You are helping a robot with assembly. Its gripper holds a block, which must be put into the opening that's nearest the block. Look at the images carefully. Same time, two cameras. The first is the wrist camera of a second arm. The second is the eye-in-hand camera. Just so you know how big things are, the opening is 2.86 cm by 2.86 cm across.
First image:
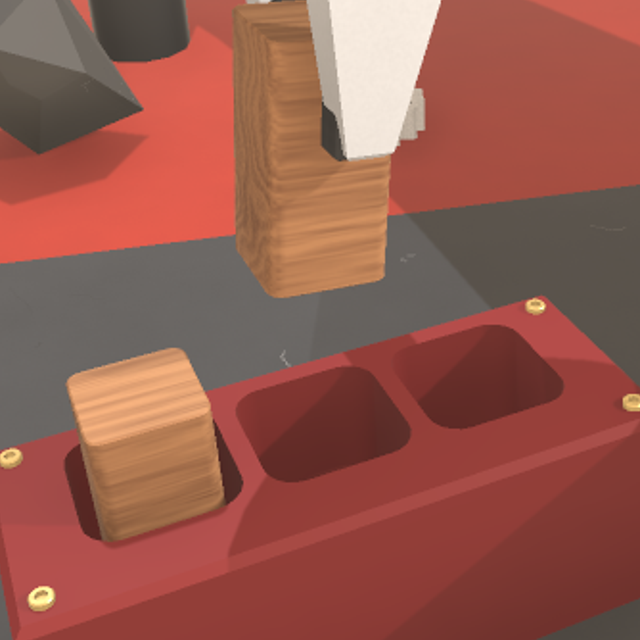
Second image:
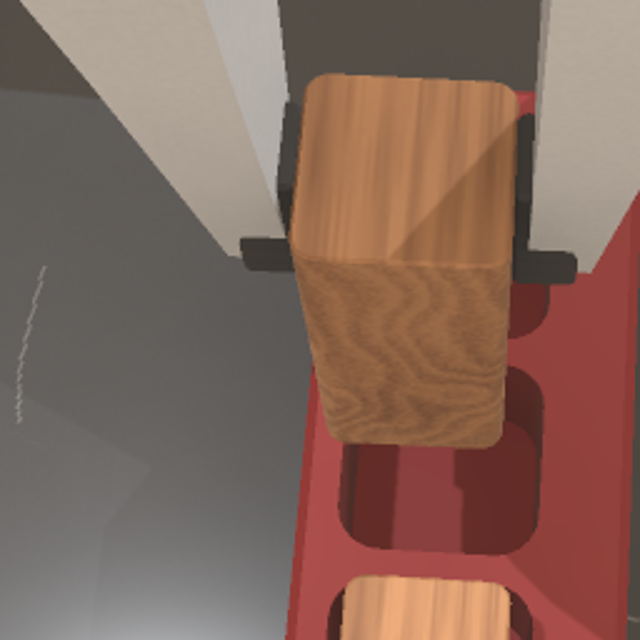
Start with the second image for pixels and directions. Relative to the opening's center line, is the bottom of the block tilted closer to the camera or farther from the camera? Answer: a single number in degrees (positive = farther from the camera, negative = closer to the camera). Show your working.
Bottom at (418, 366)
30 mm back along its center line: (410, 239)
If it were straight, that would be at (410, 266)
The difference has a component of 27.1 px farther from the camera
At about 8.81 px/mm, that's 27.1 / 8.81 = 3.1 mm
Its upper end leans asin(3.1 / 30) = 6° that way, so its bottom points closer to the camera
Final answer: -6
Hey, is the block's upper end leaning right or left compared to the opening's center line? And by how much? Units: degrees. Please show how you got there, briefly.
Bottom at (418, 366)
30 mm back along its center line: (410, 239)
If it were straight, that would be at (410, 266)
The difference has a component of 1.9 px right
At about 9.57 px/mm, that's 1.9 / 9.57 = 0.2 mm
Its upper end leans asin(0.2 / 30) = 0° that way
Final answer: 0 degrees
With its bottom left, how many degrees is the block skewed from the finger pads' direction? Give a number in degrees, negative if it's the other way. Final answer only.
0
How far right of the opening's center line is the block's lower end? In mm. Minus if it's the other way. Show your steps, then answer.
Bottom at (418, 366), opening at (442, 455)
Gap along the axis ≈ 33.2 mm
Pushed straight in, it lands at (425, 447)
Its miss has a component of 16.7 px left
Scale that way ≈ 6.98 px/mm
Offset = 16.7 / 6.98 = 2.4 mm
Final answer: -2.4
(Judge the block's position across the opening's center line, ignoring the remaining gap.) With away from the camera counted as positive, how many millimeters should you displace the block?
-1.3 mm
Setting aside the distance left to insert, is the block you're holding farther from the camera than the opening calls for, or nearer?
Farther
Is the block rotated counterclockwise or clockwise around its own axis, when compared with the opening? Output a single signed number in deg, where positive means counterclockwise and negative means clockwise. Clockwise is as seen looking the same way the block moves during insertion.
1
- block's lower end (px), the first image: (308, 261)
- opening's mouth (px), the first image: (321, 420)
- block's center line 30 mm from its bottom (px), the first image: (312, 99)
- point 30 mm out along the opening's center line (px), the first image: (309, 285)
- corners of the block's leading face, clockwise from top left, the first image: (231, 244), (341, 227), (388, 280), (271, 301)
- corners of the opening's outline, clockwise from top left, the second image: (351, 355), (546, 367), (536, 558), (334, 546)
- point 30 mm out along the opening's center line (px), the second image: (439, 384)
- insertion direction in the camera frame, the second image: [-0.03, 0.28, 0.96]
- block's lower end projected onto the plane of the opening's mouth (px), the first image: (321, 411)
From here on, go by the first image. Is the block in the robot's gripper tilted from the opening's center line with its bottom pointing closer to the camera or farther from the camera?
closer
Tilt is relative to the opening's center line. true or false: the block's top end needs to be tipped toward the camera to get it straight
true
